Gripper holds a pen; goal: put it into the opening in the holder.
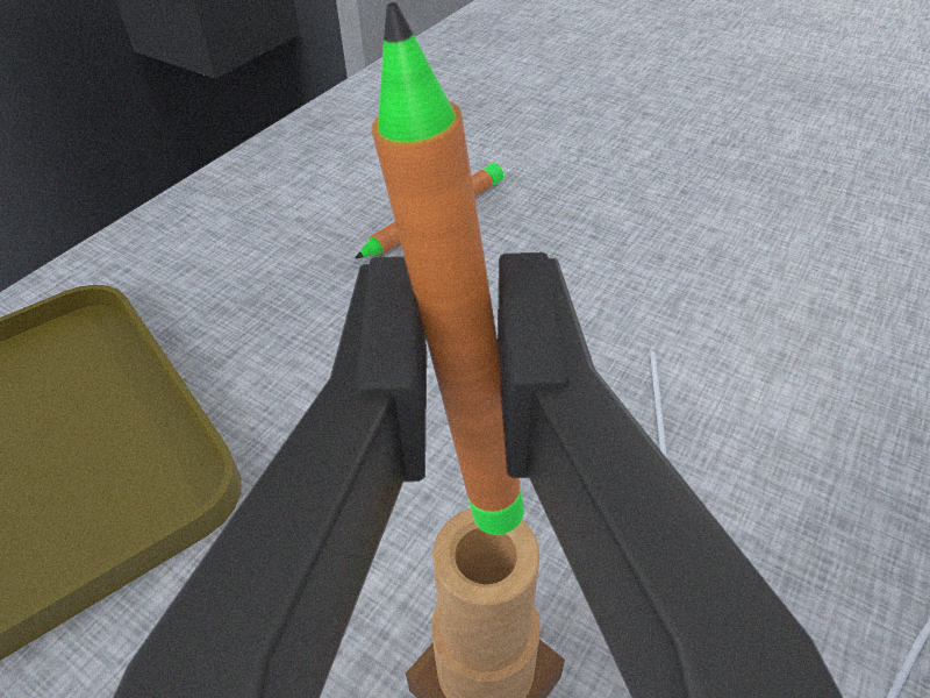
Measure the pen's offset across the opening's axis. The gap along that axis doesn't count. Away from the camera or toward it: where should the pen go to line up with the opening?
Toward it
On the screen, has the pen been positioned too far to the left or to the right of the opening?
It has been positioned too far to the right.
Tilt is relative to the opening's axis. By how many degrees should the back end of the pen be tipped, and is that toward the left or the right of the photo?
7°, toward the right.
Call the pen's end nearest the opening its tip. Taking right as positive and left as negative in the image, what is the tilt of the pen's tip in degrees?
7°
